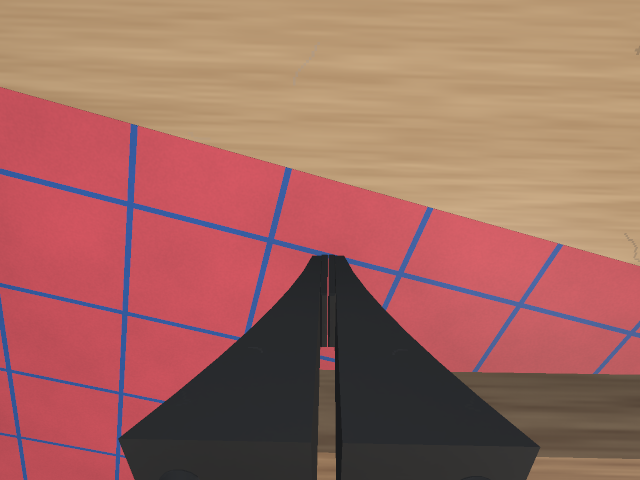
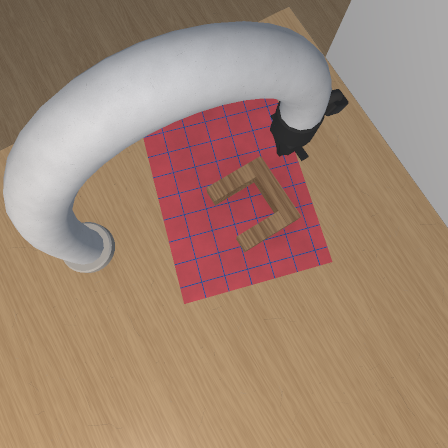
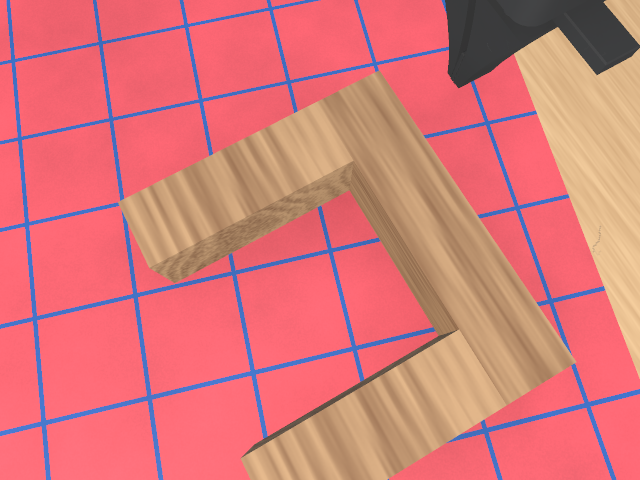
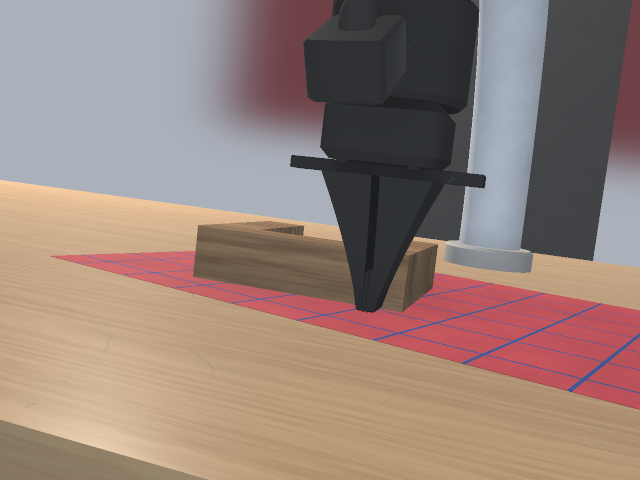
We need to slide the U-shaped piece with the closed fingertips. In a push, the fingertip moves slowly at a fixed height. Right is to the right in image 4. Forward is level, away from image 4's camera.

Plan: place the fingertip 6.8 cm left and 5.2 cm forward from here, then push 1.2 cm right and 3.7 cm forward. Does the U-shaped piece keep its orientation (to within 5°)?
No
